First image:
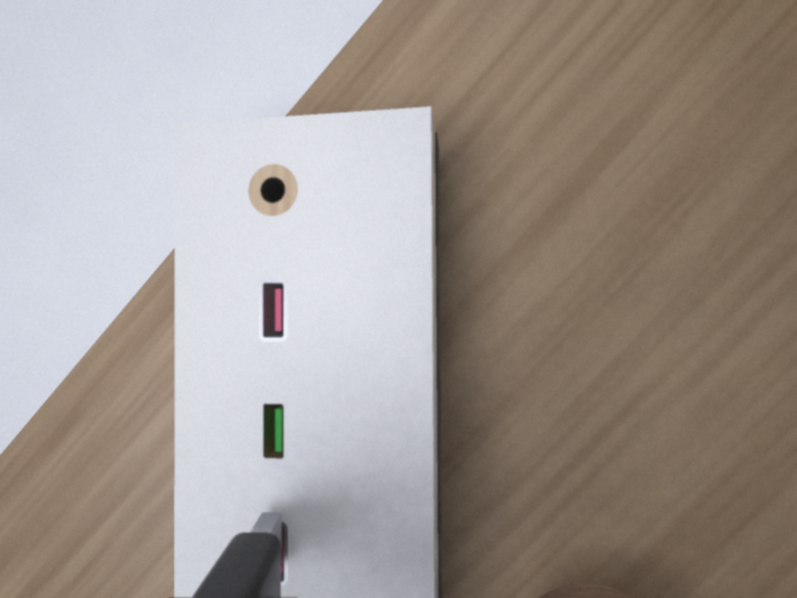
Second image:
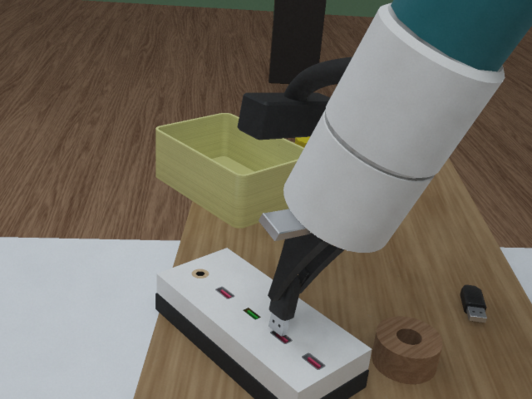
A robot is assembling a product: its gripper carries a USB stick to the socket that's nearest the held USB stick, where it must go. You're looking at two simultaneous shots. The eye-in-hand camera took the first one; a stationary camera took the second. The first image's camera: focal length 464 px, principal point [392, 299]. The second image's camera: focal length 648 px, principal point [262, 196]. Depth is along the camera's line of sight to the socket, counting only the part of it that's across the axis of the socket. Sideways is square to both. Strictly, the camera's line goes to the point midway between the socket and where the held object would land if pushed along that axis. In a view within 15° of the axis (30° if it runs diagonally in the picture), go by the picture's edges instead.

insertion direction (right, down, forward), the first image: [0.15, 0.01, 0.99]
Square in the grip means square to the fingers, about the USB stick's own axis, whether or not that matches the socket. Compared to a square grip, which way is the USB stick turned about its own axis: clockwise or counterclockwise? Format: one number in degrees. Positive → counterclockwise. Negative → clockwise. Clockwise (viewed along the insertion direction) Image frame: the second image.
0.0
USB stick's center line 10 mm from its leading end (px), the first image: [258, 563]
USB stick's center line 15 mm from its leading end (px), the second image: [282, 309]
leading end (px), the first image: [271, 538]
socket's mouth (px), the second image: [281, 336]
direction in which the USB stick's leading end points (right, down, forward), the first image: [0.00, 0.01, 1.00]
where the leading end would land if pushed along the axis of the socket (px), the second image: [277, 332]
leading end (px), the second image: [277, 330]
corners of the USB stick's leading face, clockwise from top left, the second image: [268, 326], [273, 324], [286, 334], [281, 336]
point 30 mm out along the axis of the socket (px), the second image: [285, 295]
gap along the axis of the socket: 2 mm
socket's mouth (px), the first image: [273, 552]
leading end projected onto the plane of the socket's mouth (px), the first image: [274, 535]
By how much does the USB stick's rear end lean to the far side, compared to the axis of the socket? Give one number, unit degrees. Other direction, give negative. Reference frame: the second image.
5.9
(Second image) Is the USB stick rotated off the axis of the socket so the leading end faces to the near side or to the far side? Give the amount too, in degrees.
near side, 5.9°
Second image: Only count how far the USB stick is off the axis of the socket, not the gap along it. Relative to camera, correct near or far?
Near
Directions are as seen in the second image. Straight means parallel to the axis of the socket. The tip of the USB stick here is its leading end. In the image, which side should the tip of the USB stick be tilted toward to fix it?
Right
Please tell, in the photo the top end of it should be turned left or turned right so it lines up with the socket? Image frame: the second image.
left
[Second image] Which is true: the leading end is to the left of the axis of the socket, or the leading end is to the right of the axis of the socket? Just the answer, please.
left
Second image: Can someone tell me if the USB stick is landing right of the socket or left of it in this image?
It's landing left of it.
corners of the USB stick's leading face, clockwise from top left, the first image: [261, 511], [281, 511], [281, 565], [261, 565]
